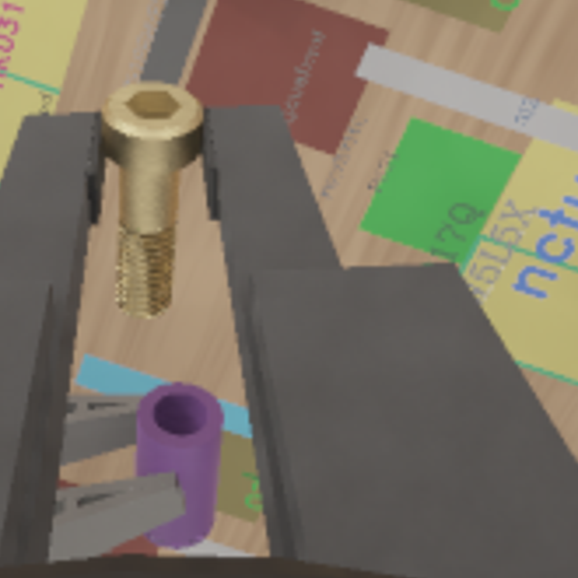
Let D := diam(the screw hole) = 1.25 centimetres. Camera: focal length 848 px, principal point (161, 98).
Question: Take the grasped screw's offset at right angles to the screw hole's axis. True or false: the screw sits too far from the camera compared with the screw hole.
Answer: True
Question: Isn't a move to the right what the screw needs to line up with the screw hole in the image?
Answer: Yes
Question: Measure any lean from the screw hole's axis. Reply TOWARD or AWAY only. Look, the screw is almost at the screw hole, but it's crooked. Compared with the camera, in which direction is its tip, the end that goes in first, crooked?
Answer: AWAY
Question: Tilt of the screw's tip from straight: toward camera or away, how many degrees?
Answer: Away, 7°
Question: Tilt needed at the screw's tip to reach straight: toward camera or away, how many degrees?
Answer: Toward, 7°
